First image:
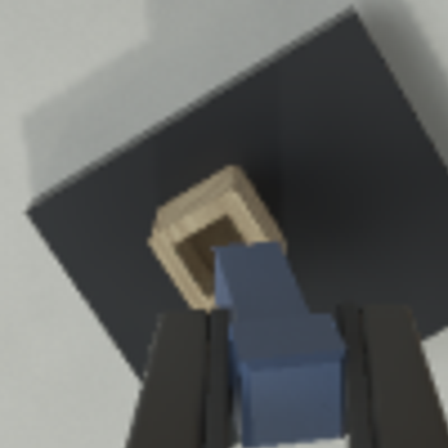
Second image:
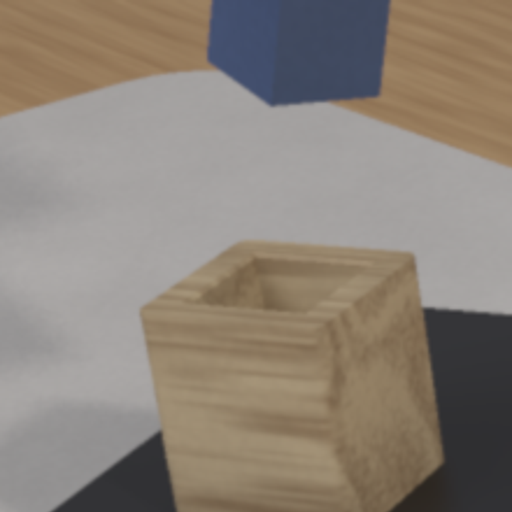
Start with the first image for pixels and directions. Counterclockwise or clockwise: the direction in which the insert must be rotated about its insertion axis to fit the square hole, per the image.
counterclockwise
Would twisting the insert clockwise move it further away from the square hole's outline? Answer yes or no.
Yes
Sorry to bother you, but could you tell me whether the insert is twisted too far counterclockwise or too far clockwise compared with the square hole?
Clockwise
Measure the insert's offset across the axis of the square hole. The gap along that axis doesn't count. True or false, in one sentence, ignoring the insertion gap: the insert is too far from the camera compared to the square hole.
False, it is not too far from the camera.
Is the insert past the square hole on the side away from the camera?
No
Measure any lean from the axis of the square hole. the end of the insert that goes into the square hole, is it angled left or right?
left
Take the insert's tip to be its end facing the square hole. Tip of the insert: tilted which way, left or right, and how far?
11° to the left
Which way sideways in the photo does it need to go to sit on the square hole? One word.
left
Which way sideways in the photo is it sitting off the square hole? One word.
right
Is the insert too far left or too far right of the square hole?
right
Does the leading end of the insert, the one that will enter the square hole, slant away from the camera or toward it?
toward
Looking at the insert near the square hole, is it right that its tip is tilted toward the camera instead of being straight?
Yes
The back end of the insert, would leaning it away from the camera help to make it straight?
No
